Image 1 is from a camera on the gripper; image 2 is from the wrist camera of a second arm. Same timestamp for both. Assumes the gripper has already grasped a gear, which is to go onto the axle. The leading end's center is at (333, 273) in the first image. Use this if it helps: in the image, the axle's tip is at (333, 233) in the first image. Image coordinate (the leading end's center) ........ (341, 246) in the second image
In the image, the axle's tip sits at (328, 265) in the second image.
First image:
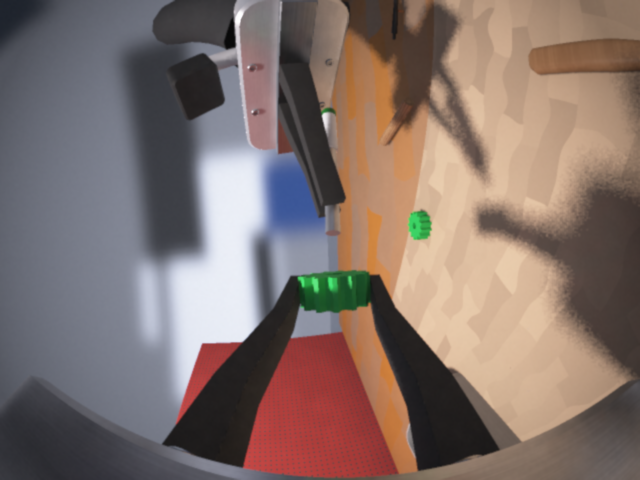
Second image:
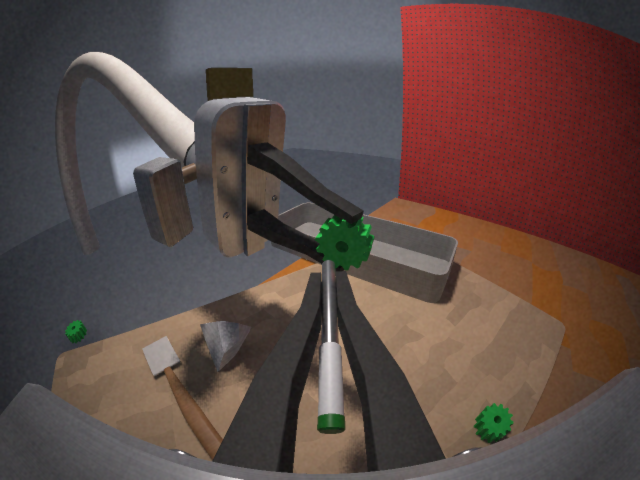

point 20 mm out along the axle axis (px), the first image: (334, 282)
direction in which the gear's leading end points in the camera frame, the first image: [-0.07, -1.00, 0.04]
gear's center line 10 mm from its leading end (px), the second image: (346, 237)
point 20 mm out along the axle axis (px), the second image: (327, 240)
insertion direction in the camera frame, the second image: [-0.01, 0.57, -0.82]
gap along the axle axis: 15 mm
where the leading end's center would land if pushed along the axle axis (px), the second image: (343, 266)
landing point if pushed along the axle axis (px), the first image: (332, 239)
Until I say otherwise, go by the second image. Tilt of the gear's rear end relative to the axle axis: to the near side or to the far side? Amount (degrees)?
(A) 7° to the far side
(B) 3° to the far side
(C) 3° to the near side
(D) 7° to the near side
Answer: A
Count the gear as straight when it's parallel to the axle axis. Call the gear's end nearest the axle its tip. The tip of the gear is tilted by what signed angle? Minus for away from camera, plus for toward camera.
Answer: +7°
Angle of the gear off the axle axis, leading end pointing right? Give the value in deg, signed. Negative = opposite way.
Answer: -18
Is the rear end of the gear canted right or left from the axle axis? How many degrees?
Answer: right, 18°
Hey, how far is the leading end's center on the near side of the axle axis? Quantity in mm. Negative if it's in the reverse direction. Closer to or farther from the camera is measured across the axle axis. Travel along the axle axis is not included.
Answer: -1
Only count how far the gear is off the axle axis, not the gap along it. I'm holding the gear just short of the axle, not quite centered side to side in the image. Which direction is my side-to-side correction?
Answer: Leftward.
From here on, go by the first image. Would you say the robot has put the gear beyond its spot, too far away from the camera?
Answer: Yes
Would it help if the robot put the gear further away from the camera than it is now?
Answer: No
